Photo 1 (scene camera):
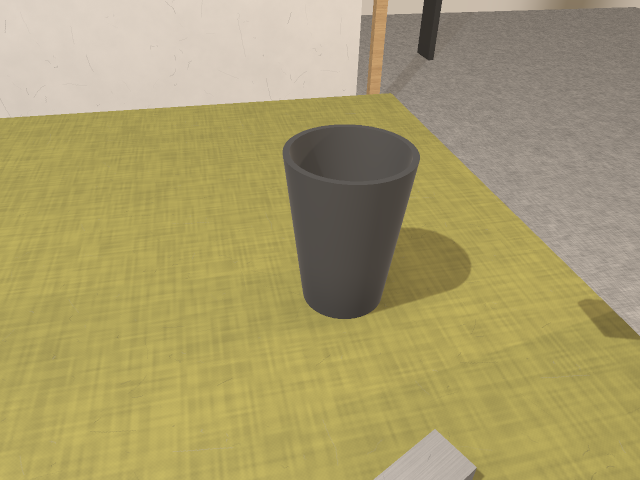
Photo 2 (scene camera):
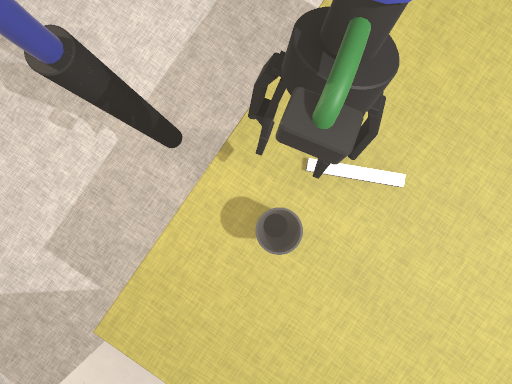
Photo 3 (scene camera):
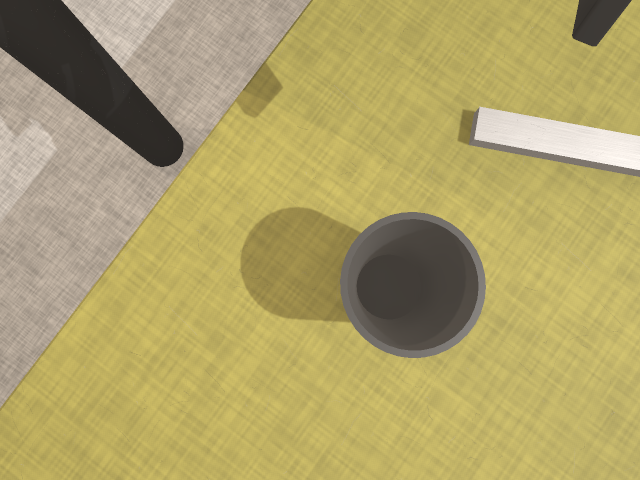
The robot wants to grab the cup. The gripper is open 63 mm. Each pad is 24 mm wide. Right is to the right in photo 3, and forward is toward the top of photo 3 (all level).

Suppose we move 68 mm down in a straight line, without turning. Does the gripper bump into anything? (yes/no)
no
